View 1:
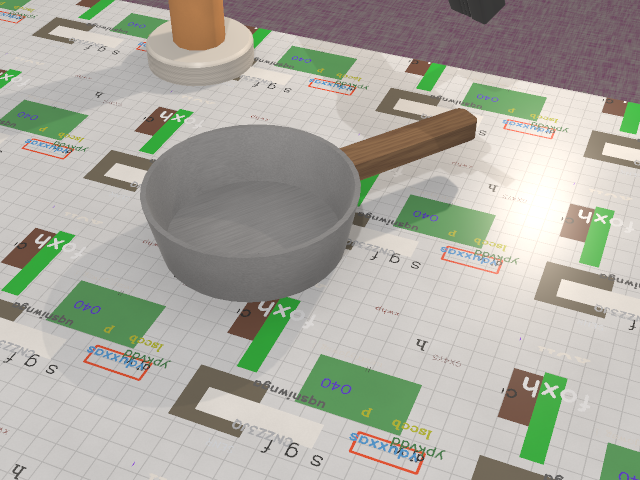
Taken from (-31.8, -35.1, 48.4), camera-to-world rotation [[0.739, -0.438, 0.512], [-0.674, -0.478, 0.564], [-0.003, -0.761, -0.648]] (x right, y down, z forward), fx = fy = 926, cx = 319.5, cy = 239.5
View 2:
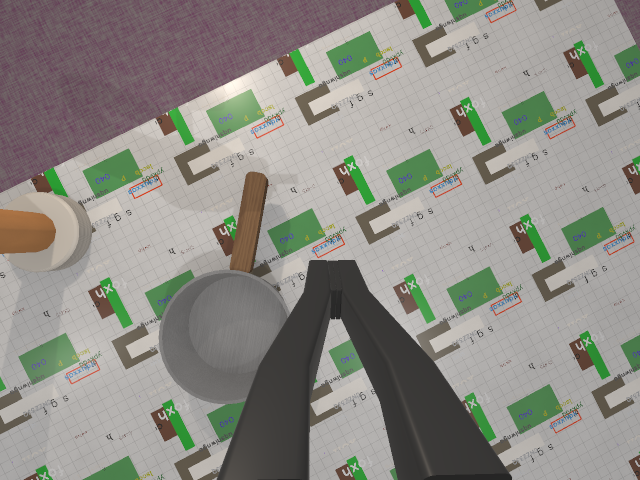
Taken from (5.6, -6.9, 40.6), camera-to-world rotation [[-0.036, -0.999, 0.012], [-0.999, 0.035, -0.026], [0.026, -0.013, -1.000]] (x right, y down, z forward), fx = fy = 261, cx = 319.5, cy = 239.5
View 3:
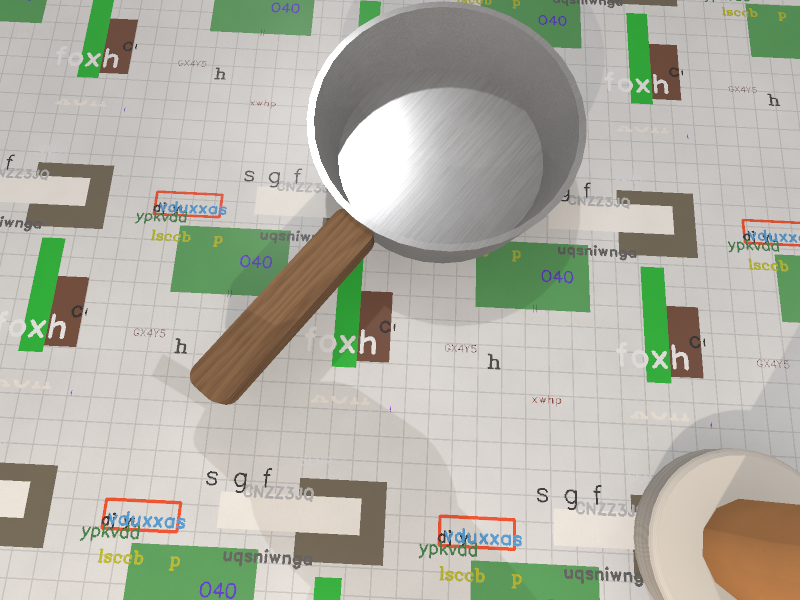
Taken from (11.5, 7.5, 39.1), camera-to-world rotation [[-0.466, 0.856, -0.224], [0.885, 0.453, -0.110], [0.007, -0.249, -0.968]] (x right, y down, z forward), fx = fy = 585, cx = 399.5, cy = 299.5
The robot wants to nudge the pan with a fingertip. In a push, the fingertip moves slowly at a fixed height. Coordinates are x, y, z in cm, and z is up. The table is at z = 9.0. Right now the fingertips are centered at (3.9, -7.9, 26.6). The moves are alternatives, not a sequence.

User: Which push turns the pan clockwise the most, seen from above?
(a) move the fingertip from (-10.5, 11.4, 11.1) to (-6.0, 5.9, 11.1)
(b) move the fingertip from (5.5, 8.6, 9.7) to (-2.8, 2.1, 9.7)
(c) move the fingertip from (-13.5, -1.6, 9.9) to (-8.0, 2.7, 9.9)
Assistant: (c)

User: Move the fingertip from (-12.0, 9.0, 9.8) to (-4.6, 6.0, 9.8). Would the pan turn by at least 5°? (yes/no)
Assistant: yes

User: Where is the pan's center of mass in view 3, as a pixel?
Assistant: (433, 157)

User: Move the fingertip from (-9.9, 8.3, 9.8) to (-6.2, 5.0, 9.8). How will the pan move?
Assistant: It slides along with almost no turn.

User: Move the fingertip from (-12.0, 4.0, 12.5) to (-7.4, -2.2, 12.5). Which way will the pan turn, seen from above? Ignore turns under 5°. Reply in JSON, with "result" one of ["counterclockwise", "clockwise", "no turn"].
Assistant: {"result": "counterclockwise"}

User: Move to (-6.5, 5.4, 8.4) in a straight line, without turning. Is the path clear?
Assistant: No.
